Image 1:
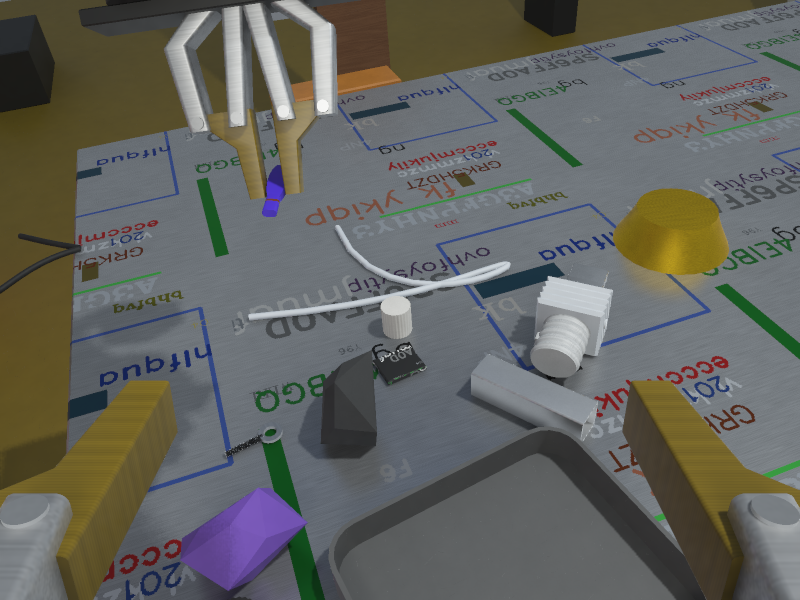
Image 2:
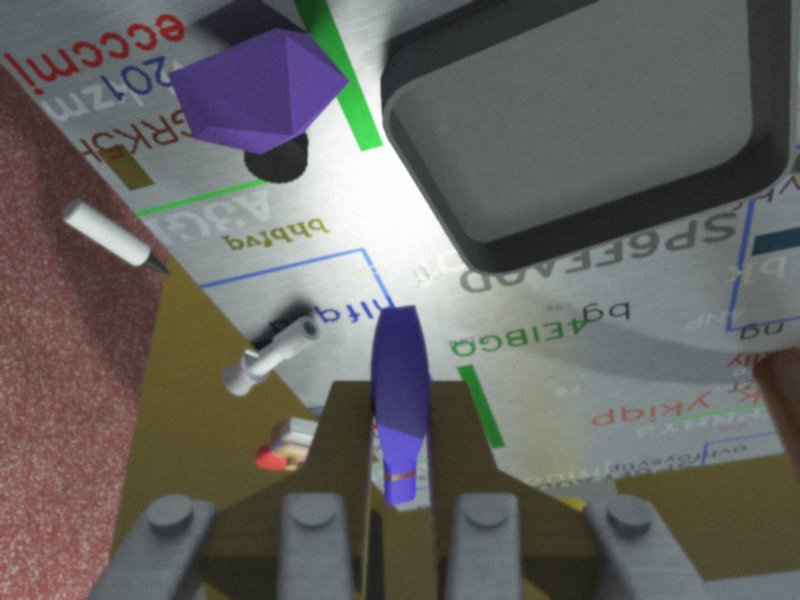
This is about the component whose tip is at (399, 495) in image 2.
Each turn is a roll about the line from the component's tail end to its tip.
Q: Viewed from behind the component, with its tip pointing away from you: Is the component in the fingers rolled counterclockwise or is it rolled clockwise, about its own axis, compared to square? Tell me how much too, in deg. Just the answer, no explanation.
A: 11.8 degrees counterclockwise
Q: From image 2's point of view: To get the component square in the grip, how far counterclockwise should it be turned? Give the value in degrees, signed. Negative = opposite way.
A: -11.8
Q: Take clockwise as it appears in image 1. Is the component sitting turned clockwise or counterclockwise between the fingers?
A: clockwise
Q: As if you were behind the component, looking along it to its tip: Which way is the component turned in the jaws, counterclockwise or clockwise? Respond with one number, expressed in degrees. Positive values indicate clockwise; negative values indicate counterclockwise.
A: -11.8
